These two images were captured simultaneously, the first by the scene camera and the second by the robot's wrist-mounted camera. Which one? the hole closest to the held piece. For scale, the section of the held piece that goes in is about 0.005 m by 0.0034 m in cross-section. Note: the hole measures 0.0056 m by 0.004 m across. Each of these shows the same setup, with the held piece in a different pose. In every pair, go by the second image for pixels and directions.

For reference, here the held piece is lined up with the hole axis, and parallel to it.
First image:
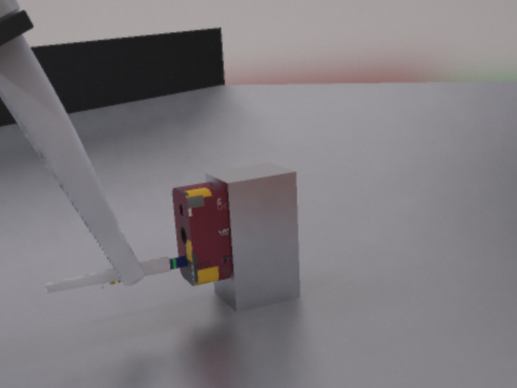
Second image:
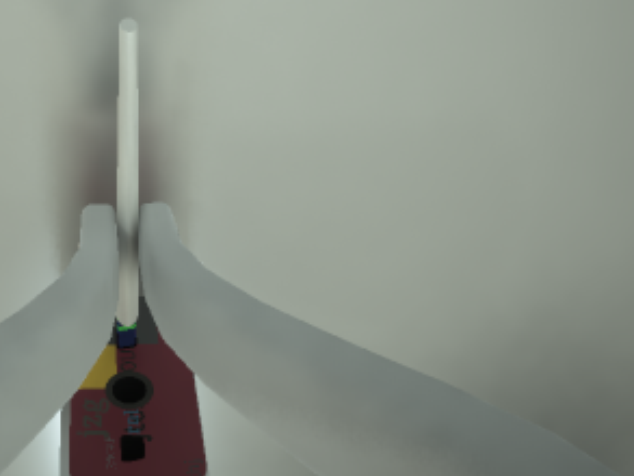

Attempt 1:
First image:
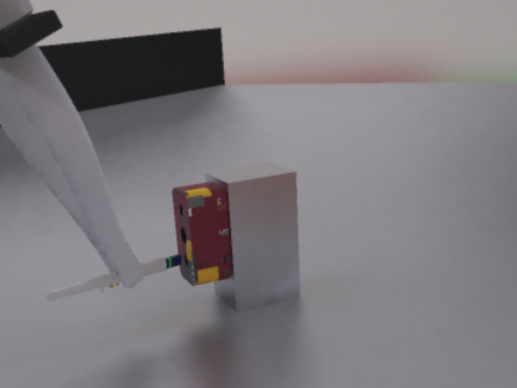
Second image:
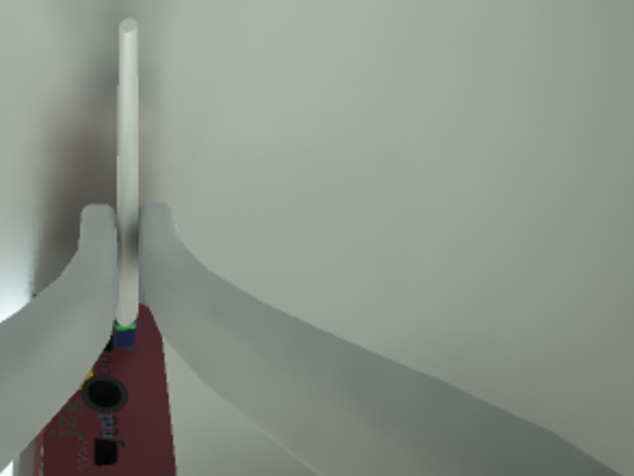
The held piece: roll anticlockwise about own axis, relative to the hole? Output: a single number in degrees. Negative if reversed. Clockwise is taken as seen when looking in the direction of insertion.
-9
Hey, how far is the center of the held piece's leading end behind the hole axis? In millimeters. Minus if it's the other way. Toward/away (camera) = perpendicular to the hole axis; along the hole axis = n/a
+1
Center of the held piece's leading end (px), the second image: (126, 337)
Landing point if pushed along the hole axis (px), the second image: (124, 342)
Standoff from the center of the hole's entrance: 2 mm

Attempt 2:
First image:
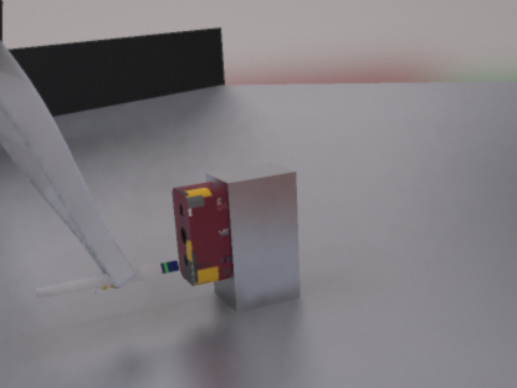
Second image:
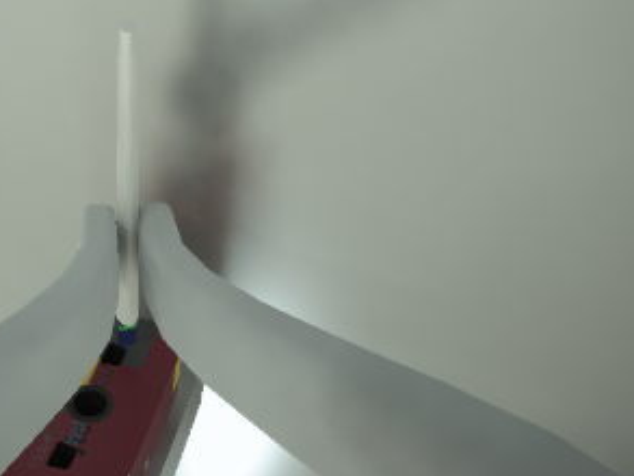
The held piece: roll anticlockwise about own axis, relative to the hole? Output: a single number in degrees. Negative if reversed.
+26
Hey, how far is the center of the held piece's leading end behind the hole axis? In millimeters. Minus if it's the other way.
+2
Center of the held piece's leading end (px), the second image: (126, 337)
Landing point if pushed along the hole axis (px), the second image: (126, 348)
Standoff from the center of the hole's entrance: 4 mm

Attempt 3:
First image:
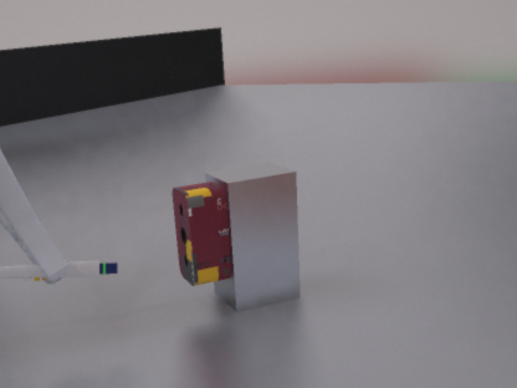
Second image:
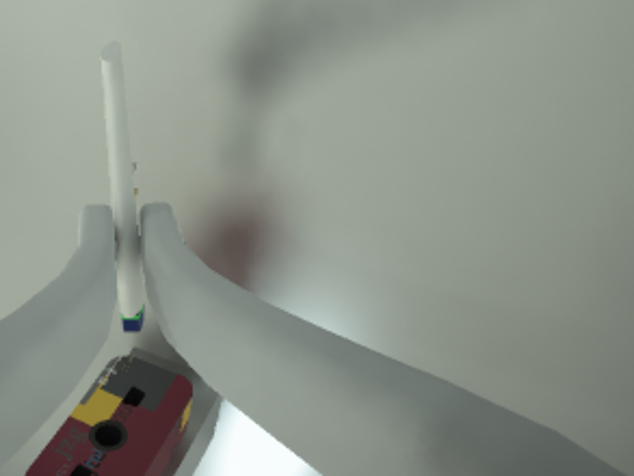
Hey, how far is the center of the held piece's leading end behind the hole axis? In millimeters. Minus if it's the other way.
-3
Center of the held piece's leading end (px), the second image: (134, 323)
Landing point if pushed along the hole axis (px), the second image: (132, 407)
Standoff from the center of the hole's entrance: 33 mm
